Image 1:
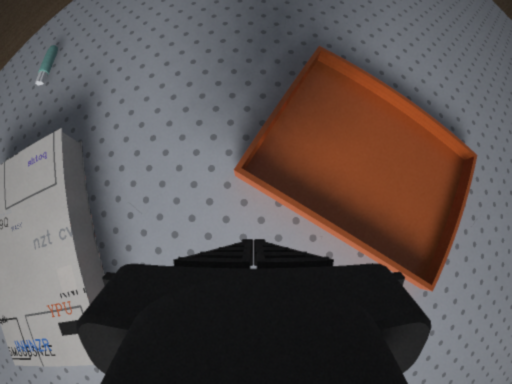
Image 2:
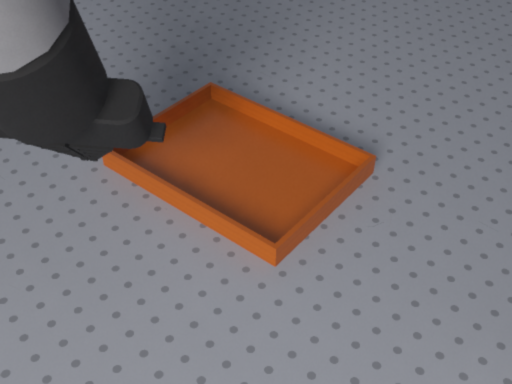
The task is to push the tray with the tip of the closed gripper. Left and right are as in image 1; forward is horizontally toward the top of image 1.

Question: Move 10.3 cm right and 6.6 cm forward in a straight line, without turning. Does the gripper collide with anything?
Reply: No
